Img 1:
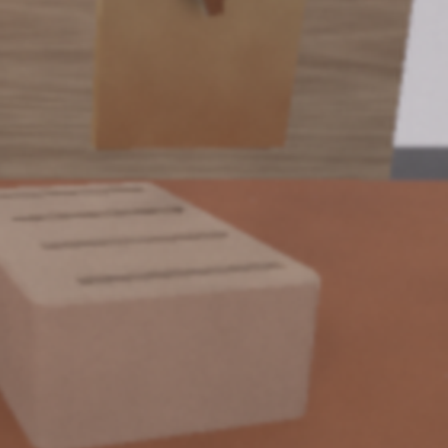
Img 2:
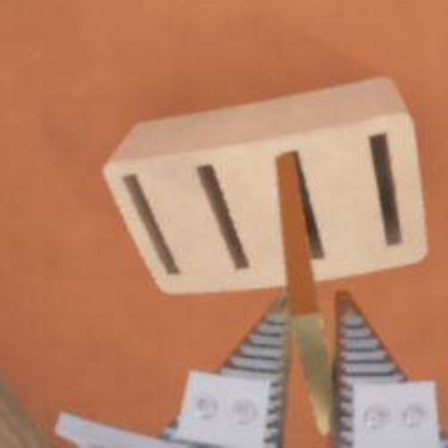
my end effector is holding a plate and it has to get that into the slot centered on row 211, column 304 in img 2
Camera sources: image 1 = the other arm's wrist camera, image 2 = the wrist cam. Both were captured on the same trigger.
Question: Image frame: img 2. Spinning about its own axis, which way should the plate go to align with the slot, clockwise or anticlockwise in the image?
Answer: It should go anticlockwise.
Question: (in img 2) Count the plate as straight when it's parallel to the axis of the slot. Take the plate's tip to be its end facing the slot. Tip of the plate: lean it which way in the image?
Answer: Right
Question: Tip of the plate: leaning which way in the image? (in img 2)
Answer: Left
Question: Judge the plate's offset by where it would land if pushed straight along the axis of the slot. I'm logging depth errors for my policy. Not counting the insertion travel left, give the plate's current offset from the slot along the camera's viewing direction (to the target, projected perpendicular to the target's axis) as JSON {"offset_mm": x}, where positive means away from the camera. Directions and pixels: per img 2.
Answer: {"offset_mm": -13.9}
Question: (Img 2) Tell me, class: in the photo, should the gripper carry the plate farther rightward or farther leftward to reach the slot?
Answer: It should carry it farther rightward.
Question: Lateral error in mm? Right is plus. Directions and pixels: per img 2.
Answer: -2.7 mm
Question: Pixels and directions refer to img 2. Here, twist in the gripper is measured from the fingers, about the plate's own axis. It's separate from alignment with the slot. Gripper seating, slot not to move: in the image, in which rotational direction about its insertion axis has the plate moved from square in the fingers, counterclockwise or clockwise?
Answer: Counterclockwise
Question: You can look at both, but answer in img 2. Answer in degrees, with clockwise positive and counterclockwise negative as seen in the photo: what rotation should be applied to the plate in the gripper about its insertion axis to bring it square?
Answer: +10°
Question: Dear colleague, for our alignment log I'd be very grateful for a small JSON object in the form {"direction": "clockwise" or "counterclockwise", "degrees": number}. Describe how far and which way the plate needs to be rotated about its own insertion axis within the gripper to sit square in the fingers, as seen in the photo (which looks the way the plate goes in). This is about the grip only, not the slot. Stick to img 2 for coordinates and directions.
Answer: {"direction": "clockwise", "degrees": 10}
